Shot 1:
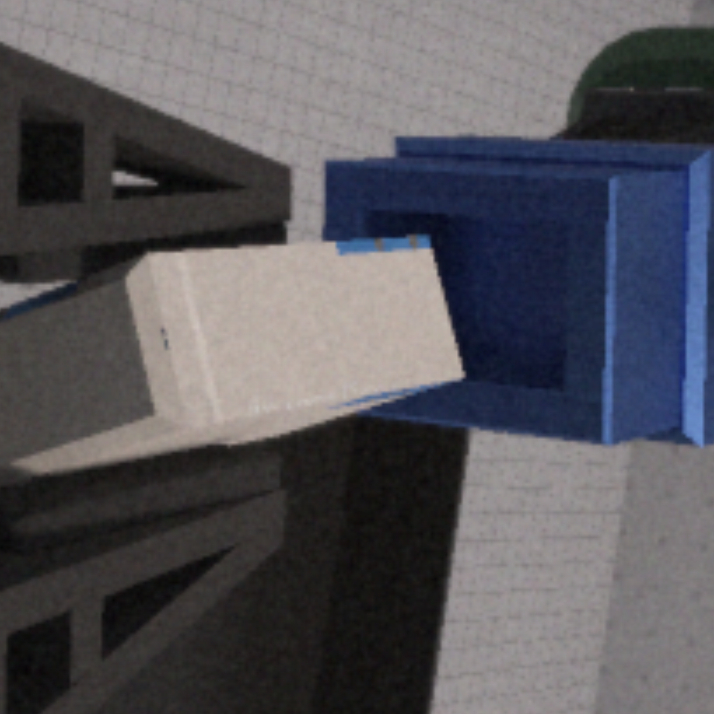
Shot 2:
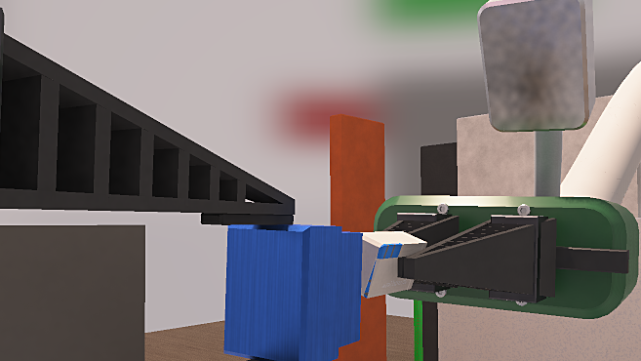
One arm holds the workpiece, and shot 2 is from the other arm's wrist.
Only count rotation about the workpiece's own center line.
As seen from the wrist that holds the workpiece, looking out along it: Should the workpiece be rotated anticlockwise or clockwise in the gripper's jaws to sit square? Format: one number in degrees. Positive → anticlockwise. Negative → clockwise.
-20

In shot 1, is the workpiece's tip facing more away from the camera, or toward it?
away

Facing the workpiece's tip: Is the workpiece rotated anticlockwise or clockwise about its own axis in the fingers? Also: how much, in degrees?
20° clockwise
